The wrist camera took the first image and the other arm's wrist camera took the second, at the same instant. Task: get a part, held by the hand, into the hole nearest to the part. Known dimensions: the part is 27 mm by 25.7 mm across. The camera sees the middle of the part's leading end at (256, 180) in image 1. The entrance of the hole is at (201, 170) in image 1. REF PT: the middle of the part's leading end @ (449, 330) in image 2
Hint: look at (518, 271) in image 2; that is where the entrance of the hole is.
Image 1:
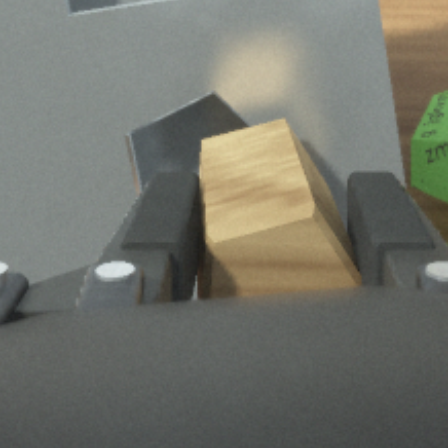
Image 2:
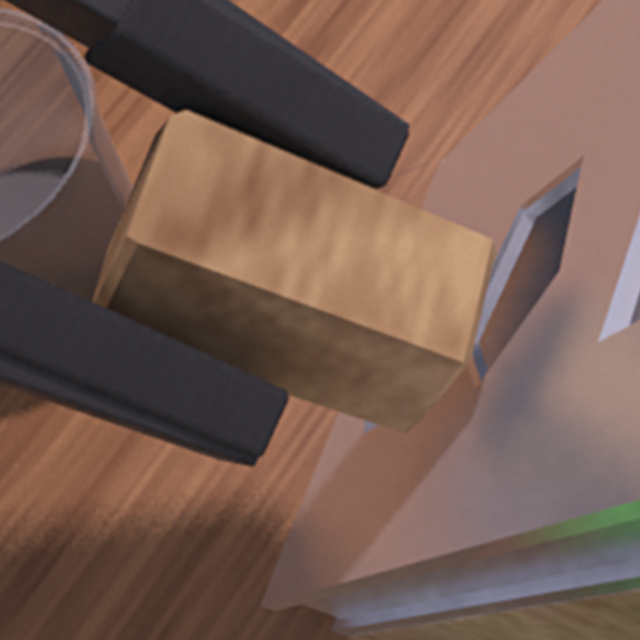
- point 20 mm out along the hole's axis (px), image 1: (193, 220)
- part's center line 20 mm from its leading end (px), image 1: (266, 228)
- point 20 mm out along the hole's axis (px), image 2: (378, 200)
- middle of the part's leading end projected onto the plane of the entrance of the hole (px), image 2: (486, 348)
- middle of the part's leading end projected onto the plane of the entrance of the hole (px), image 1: (256, 168)

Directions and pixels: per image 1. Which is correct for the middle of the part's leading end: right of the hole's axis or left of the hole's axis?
right

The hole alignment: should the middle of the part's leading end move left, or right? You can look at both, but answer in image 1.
left

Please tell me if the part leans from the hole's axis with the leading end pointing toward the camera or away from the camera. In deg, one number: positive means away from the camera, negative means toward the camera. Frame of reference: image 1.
3

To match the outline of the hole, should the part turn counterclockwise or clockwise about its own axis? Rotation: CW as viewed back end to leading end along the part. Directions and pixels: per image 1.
counterclockwise

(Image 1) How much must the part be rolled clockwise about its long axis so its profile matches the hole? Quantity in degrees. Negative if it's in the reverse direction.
-14

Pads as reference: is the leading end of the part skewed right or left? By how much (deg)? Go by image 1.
left, 5°

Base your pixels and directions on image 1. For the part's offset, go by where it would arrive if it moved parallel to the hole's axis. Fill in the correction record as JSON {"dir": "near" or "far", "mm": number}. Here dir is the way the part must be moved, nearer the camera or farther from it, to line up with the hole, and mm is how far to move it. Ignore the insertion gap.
{"dir": "far", "mm": 1.4}

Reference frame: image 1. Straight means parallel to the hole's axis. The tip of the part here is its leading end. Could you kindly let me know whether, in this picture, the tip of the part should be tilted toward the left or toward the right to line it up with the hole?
The tip should be tilted toward the right.

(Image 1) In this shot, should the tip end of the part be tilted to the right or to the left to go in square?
It should be tilted to the right.

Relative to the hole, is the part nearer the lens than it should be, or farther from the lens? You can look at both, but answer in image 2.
Nearer

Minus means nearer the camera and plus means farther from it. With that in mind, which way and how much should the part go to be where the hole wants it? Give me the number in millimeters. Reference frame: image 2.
+3.2 mm
